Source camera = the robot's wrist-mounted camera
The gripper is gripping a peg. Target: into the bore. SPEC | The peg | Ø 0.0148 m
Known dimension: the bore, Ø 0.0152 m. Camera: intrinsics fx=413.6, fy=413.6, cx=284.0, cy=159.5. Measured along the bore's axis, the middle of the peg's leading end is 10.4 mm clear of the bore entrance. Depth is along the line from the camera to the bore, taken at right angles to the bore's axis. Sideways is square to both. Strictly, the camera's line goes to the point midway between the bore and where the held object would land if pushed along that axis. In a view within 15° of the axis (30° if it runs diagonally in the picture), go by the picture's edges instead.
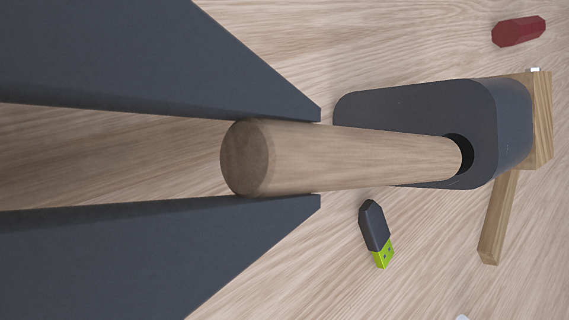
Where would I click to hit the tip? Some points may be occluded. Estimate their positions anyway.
(440, 158)
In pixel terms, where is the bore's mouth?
(452, 154)
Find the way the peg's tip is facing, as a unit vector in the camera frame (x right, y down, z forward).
[0.67, 0.00, 0.74]
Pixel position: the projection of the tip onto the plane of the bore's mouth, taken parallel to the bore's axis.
(452, 154)
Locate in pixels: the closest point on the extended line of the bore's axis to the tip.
(440, 158)
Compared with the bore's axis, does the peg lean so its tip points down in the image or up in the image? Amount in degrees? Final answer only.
Down, 8°
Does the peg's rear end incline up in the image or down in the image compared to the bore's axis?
Up
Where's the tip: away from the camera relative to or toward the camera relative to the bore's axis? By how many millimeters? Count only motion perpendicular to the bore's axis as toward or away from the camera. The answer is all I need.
Away, 0.1 mm
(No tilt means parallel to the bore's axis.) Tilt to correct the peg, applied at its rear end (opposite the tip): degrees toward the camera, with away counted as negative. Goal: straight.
-4°
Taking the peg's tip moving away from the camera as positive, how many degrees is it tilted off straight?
4°
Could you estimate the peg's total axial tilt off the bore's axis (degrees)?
9°
